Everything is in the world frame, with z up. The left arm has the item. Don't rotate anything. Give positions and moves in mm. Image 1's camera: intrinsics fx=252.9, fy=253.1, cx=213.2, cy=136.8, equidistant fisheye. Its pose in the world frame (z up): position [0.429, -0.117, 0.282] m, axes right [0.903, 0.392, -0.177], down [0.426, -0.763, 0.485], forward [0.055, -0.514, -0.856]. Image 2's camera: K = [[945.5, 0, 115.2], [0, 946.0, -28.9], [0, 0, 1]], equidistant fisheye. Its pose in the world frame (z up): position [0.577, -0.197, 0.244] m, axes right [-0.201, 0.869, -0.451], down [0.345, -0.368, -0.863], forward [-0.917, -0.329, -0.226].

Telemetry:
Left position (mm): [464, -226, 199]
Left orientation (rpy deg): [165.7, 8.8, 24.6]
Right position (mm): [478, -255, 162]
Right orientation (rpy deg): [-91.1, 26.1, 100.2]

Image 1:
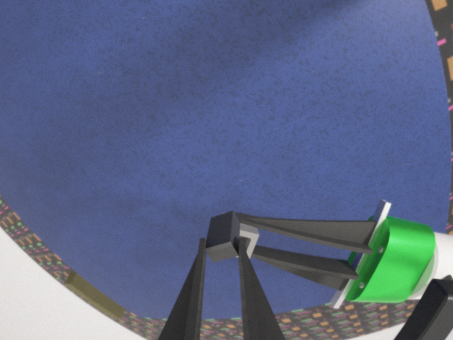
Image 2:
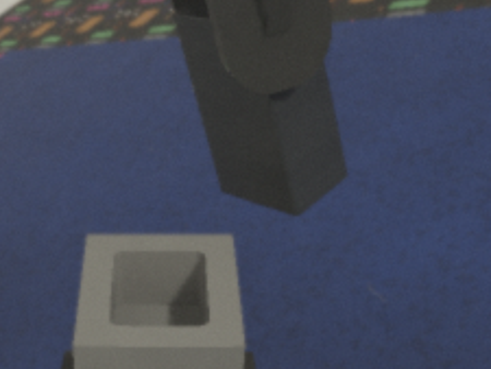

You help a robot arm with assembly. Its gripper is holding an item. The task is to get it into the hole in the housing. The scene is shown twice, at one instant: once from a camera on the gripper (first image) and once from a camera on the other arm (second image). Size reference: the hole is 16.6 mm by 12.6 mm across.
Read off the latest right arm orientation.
[-91.1, 26.1, 100.2]
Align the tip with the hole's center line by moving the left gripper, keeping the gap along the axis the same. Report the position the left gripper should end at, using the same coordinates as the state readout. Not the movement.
[480, -239, 206]
